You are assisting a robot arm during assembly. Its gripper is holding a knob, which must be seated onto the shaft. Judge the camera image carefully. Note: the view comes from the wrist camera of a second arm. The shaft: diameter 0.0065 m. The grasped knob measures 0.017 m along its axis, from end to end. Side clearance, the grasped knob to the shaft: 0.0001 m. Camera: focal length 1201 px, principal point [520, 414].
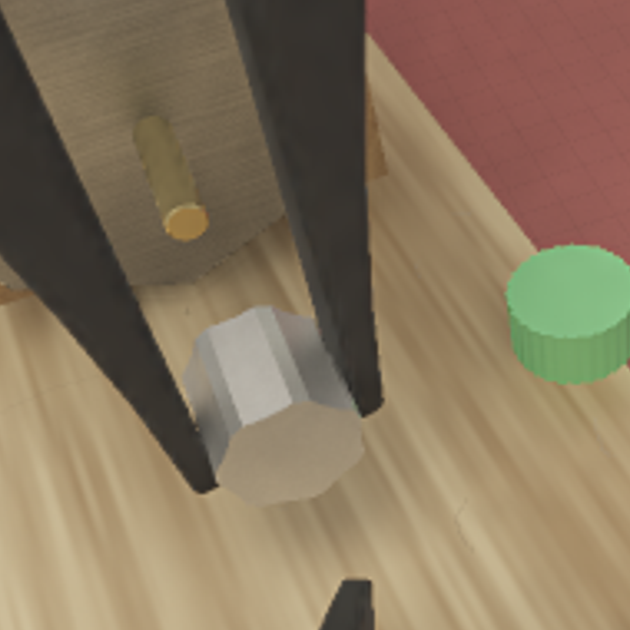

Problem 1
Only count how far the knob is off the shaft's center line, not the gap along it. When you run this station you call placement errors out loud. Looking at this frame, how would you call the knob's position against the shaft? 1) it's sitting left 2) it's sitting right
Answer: 2

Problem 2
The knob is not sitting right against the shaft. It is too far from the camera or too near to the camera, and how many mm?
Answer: Too near to the camera, by 1.4 mm.
